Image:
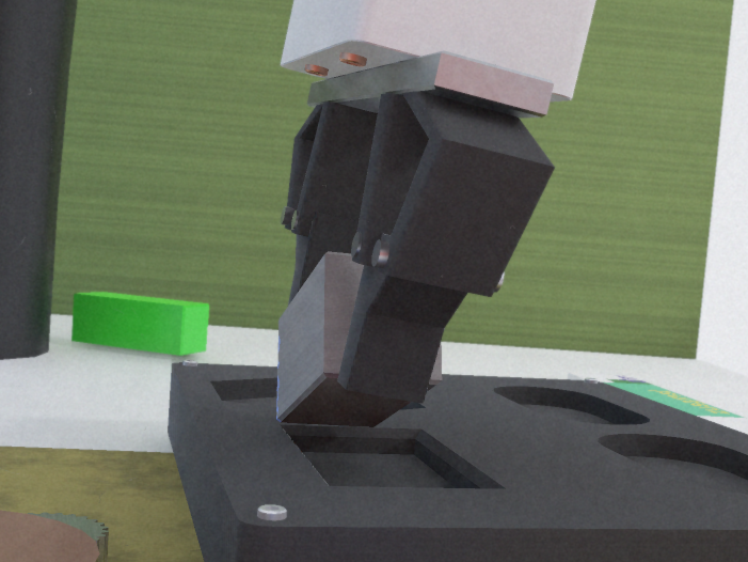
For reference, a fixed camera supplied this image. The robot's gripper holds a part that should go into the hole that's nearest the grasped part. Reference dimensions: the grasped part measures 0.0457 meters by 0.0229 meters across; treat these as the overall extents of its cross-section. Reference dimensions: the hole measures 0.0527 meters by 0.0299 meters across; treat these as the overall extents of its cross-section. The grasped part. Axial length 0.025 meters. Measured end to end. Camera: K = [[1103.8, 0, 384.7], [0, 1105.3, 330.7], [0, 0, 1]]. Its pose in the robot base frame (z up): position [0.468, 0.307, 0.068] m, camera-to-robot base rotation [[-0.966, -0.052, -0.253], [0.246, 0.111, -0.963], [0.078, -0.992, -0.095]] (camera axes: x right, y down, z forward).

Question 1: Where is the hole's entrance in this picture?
(381, 453)

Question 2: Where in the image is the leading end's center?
(352, 405)

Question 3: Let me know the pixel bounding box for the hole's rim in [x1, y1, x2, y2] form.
[289, 426, 492, 486]

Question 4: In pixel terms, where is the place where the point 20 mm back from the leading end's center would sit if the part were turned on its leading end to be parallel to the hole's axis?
(360, 307)

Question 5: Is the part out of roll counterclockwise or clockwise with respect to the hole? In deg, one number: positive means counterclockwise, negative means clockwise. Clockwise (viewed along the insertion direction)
1

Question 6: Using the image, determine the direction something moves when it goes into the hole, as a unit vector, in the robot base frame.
[0.00, 0.00, -1.00]

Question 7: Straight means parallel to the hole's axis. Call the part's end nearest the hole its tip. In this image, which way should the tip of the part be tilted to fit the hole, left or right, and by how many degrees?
Left, 4 degrees

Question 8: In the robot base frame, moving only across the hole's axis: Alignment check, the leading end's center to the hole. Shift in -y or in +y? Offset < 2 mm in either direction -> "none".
none

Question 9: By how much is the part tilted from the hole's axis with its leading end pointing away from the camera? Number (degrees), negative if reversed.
-21

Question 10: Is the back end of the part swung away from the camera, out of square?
Yes

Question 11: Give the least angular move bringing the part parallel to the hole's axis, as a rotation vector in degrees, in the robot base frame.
[-22, 1, 0]

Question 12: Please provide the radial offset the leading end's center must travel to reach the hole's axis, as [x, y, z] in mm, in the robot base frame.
[-6.8, 0.3, 0.0]

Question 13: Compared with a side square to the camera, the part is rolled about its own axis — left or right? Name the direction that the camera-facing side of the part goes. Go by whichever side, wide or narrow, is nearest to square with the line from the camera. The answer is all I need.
right
